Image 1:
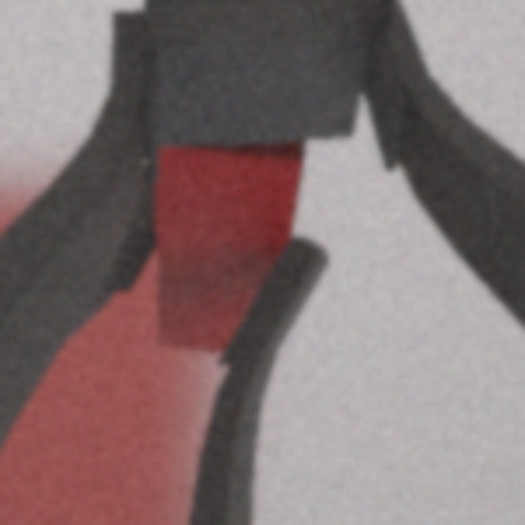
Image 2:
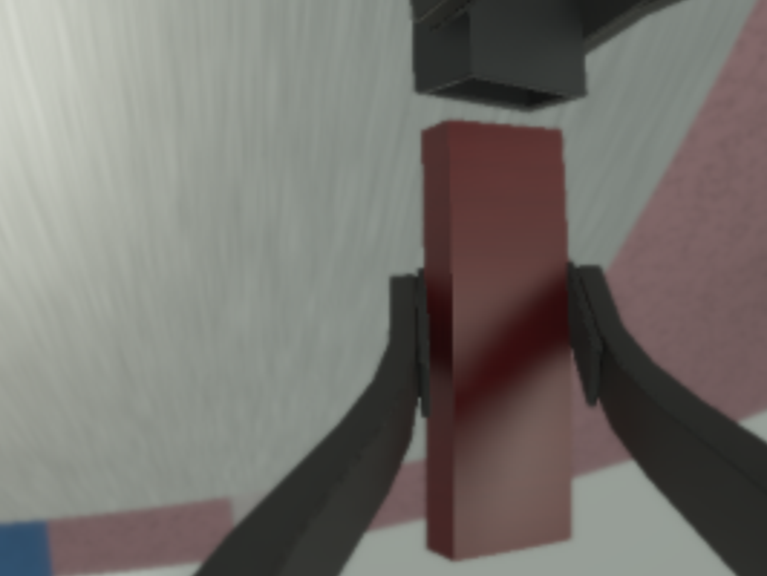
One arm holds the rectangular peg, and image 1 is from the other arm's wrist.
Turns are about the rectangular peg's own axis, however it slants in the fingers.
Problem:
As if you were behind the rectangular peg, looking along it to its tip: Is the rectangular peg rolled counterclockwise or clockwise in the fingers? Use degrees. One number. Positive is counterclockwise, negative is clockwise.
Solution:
-27
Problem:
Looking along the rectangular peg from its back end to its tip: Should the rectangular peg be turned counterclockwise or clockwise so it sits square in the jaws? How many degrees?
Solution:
counterclockwise, 27 deg
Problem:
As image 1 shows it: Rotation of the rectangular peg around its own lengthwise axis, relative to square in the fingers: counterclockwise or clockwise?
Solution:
counterclockwise
